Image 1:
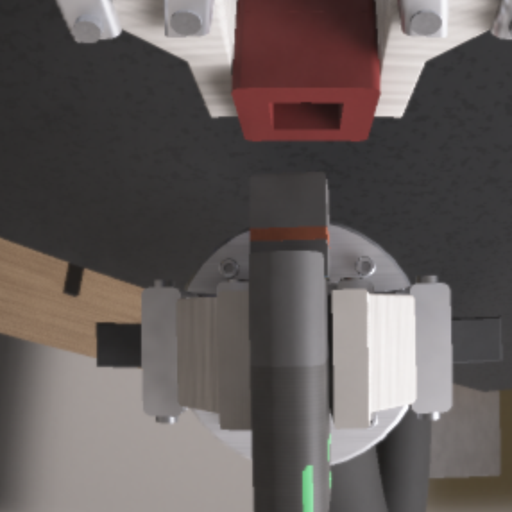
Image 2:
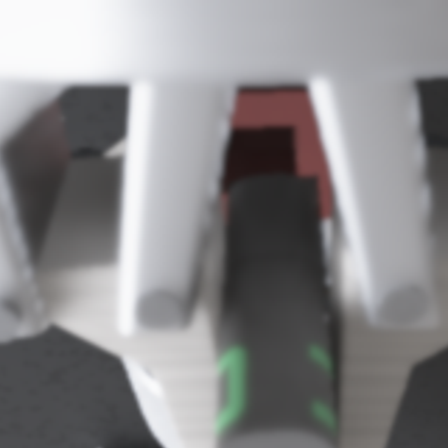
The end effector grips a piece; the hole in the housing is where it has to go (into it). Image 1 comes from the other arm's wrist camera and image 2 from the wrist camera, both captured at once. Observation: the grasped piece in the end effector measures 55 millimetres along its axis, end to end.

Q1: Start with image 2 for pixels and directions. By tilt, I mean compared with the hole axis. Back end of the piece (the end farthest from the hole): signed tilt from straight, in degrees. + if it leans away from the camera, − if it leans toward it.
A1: -2°
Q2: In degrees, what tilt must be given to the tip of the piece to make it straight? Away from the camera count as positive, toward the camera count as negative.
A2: -2°
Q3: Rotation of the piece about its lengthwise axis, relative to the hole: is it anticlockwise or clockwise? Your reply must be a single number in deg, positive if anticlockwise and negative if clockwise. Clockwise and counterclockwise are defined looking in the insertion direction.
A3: 4
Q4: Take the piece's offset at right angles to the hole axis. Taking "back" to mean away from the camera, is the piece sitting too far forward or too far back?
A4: too far back
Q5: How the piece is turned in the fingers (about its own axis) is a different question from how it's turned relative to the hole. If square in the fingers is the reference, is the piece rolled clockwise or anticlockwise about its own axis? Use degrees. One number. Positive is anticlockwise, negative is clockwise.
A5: 4
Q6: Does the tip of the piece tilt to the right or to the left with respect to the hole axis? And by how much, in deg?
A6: Right, 1 deg
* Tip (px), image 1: (291, 181)
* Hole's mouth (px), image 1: (306, 117)
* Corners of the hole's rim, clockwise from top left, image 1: (268, 102), (343, 102), (339, 130), (272, 130)
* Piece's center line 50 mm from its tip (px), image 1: (296, 482)
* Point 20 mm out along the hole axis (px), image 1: (306, 229)
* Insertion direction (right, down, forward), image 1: [0.00, -0.99, 0.14]
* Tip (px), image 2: (277, 211)
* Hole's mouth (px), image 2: (257, 160)
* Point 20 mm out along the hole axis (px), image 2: (260, 239)
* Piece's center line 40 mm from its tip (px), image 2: (283, 417)
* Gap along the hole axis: 12.1 mm
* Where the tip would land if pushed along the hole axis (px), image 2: (274, 165)
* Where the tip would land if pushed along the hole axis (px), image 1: (291, 114)
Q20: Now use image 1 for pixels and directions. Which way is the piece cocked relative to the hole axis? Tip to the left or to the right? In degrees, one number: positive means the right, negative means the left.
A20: -1
